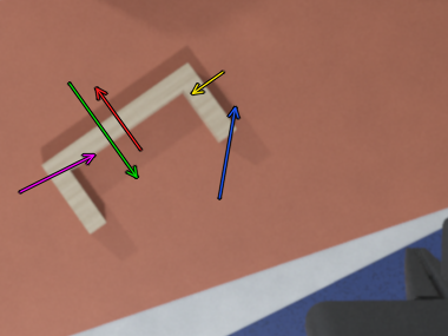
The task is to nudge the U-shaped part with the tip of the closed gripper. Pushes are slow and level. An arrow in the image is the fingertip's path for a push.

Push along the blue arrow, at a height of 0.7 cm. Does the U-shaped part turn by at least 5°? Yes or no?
Yes

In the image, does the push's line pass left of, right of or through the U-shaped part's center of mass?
Right of it

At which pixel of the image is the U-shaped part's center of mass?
(130, 136)

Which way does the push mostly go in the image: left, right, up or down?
up

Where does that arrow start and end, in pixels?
From (219, 198) to (235, 107)
